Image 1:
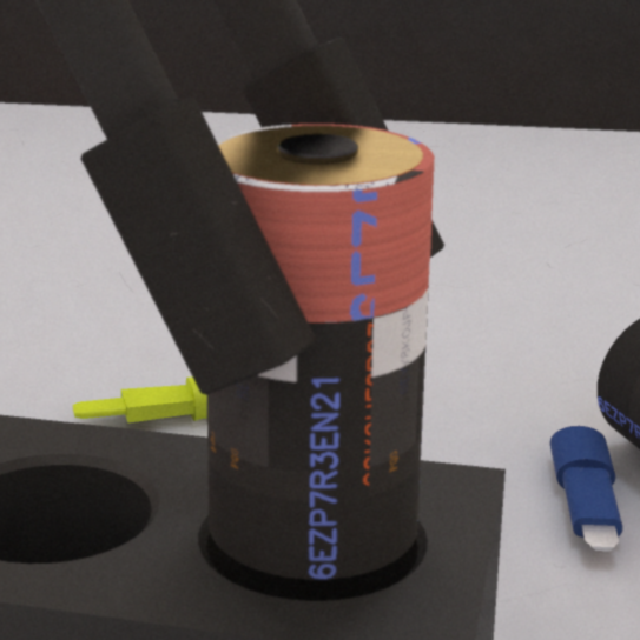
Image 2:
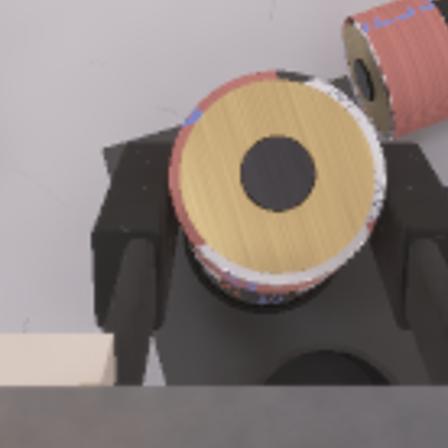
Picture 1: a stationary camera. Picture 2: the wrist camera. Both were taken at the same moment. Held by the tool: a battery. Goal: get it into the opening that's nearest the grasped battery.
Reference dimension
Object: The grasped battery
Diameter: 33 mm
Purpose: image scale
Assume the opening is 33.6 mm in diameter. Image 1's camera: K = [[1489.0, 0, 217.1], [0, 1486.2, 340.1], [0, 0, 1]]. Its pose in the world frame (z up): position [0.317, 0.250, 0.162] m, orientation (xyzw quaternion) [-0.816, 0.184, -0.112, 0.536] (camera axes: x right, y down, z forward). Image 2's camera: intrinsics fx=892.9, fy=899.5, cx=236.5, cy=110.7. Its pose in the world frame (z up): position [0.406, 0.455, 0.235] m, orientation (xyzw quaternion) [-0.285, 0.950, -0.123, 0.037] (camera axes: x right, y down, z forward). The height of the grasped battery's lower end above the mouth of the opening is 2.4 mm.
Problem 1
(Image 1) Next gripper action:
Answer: It's lined up and straight, so slide it straight in.
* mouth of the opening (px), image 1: (312, 537)
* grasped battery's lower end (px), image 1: (312, 524)
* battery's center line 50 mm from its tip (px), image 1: (316, 226)
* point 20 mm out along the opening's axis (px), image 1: (313, 425)
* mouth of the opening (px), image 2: (264, 229)
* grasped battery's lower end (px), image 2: (265, 227)
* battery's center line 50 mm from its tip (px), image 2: (274, 187)
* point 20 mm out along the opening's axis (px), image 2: (267, 216)
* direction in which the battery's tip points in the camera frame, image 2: [0.00, 0.26, 0.97]
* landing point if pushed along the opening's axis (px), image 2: (264, 228)
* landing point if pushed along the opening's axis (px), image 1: (312, 537)
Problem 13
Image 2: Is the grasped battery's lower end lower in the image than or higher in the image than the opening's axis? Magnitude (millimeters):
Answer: 0 mm
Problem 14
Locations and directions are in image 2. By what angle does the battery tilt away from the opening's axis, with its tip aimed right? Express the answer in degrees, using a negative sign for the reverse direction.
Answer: 0
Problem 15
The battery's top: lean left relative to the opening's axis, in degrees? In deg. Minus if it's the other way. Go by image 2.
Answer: 0
